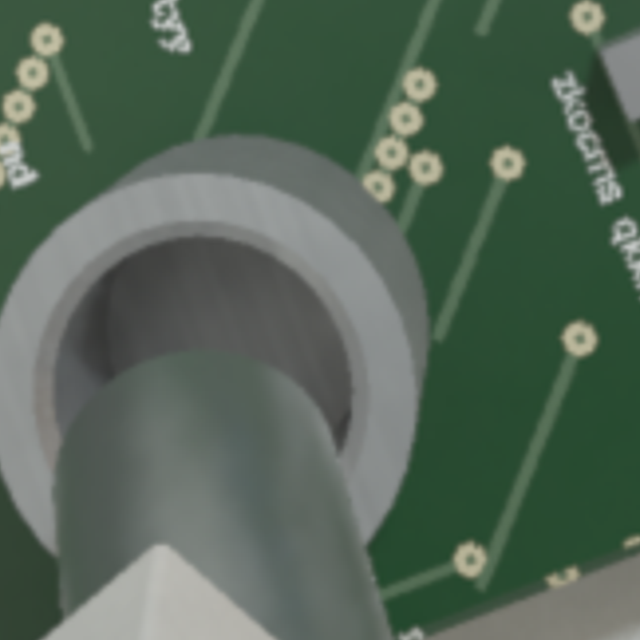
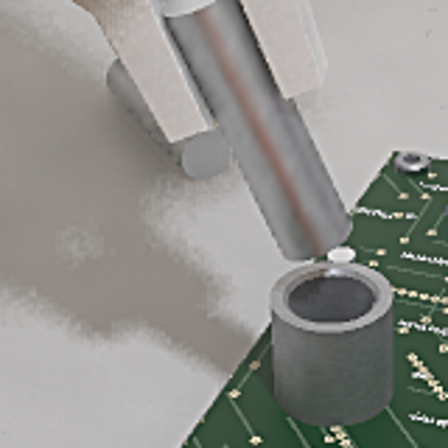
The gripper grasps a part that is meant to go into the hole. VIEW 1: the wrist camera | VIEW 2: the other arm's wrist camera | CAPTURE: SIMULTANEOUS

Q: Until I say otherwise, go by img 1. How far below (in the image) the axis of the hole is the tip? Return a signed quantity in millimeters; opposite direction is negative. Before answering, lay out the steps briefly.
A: Tip at (195, 484), hole at (199, 394)
Gap along the axis ≈ 9.3 mm
Pushed straight in, it lands at (223, 432)
Its miss has a component of 38.0 px toward the bottom of the picture
Scale that way ≈ 25.97 px/mm
Offset = 38.0 / 25.97 = 1.5 mm
=> 1.5
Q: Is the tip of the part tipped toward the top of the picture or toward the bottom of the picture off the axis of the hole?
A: Up
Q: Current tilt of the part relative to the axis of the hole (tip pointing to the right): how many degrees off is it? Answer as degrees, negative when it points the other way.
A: -12
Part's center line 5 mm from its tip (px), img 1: (210, 560)
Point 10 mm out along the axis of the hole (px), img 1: (168, 446)
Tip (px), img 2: (317, 238)
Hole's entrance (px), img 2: (331, 295)
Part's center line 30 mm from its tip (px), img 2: (226, 52)
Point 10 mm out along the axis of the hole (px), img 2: (329, 235)
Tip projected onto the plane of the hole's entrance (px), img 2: (319, 294)
